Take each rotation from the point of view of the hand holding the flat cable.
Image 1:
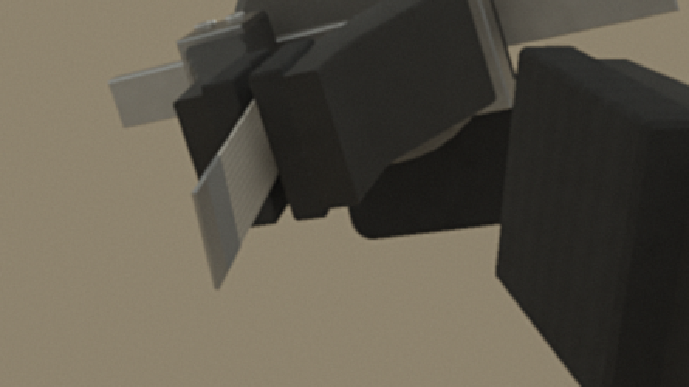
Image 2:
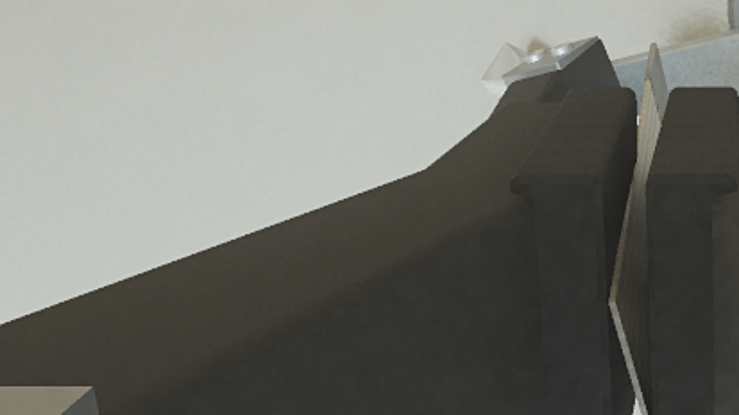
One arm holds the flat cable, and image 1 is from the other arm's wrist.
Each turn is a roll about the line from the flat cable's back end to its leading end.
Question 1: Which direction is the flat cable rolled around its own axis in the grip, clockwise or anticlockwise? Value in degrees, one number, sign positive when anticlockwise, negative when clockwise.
10.1
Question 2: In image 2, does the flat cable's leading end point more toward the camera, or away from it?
Away
